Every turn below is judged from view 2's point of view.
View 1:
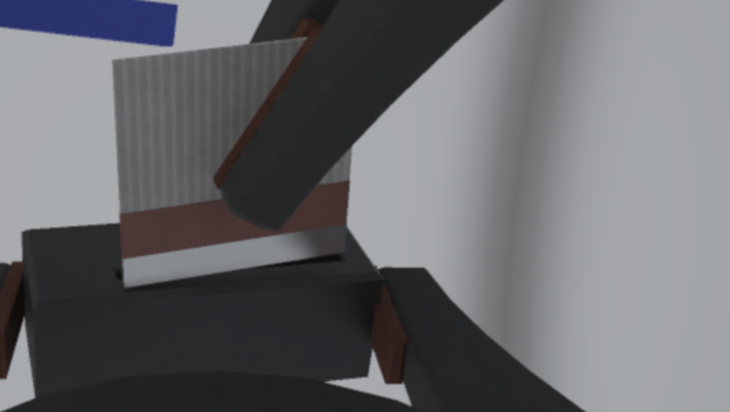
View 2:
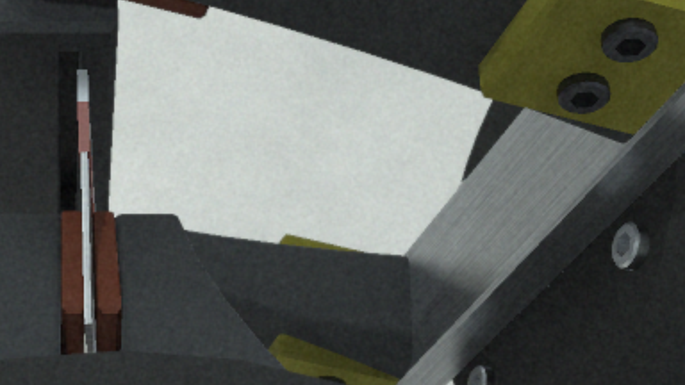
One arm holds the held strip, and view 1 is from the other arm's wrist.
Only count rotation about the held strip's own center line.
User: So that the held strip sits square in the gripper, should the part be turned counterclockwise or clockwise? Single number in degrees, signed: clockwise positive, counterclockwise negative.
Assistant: 3
